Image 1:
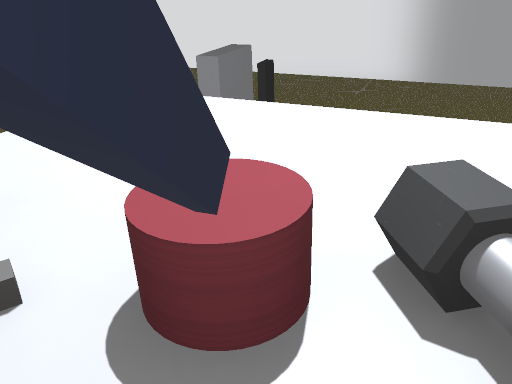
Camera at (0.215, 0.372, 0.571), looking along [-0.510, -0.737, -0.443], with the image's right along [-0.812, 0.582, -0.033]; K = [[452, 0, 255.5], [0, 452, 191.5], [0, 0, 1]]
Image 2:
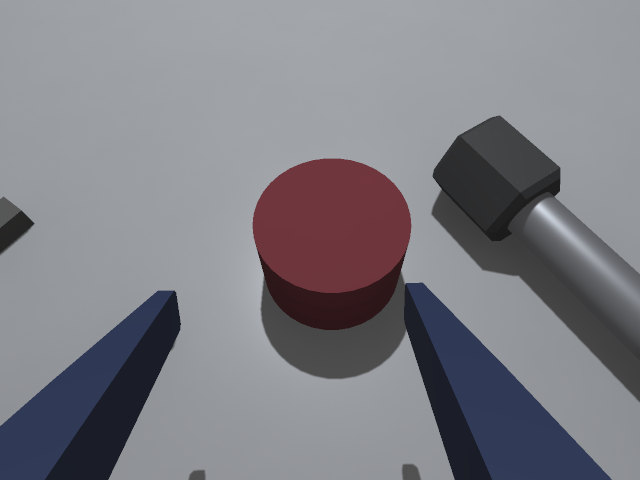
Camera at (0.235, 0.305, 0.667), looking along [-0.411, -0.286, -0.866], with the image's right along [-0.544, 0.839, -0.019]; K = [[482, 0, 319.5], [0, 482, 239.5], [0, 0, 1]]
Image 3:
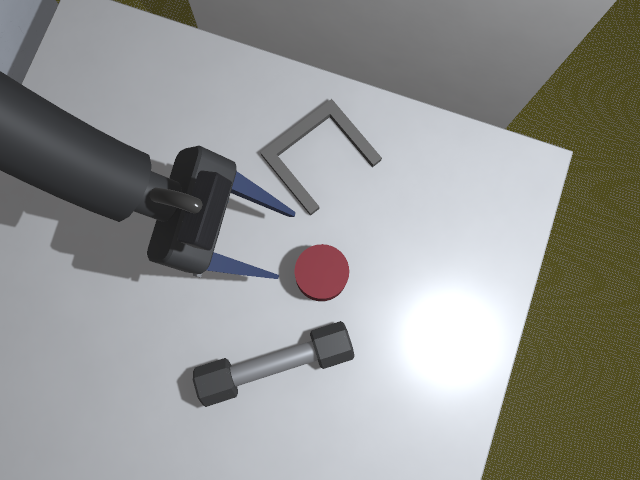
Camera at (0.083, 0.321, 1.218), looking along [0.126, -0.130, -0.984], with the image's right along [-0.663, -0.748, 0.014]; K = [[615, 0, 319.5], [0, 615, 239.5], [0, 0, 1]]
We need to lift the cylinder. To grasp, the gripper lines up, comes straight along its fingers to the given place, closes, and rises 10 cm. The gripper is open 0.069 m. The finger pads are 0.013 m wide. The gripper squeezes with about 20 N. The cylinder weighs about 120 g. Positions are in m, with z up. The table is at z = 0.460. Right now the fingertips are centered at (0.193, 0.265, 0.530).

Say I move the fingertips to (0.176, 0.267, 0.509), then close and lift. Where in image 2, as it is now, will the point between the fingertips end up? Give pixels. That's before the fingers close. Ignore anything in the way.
(328, 292)

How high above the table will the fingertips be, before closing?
0.049 m

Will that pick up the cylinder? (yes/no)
no

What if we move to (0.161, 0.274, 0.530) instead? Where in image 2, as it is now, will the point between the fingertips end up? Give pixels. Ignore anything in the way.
(371, 239)

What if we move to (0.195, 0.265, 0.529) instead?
(288, 308)
